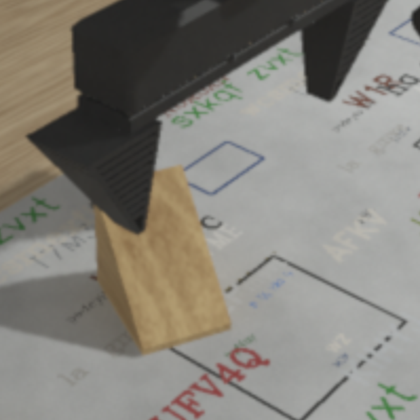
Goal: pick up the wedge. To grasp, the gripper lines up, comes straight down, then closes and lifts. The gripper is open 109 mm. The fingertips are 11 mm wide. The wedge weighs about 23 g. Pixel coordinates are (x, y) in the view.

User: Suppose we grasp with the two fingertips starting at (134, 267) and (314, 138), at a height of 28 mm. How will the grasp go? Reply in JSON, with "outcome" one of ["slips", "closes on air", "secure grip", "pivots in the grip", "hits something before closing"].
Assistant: {"outcome": "slips"}
